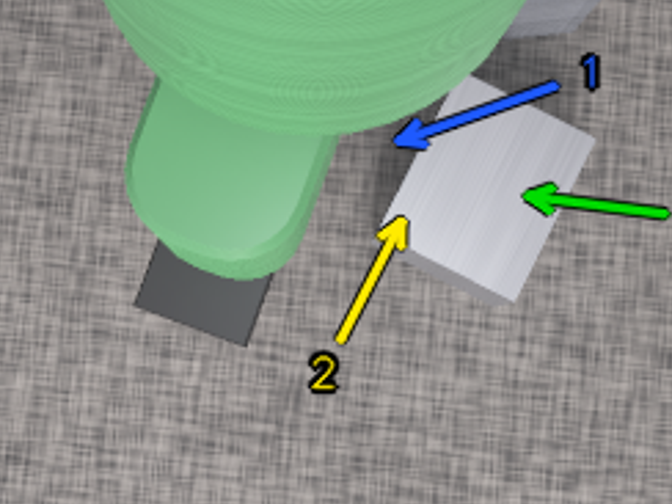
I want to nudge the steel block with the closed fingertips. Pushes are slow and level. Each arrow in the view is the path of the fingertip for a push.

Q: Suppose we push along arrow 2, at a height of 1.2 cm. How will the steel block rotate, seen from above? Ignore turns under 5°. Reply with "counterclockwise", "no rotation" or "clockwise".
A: clockwise
